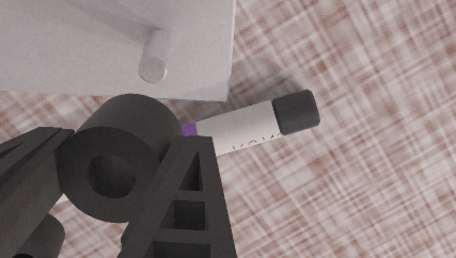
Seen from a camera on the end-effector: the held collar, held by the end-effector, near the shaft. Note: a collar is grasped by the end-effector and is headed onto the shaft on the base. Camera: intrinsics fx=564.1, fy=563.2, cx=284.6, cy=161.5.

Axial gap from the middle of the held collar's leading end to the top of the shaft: 37.3 mm
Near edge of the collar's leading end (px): [147, 95]

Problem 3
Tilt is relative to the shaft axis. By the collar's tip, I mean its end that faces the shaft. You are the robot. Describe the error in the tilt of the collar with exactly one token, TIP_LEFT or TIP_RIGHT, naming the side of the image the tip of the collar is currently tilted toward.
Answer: TIP_RIGHT

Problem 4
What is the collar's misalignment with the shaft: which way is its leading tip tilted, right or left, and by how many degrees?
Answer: Right, 10 degrees
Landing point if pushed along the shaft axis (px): [152, 70]
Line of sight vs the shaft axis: 20°
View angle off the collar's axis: 28°

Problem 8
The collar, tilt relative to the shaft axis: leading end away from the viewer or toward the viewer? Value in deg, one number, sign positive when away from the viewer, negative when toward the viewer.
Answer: 1
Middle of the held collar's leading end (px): [137, 137]
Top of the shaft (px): [152, 71]
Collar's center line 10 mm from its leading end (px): [122, 159]
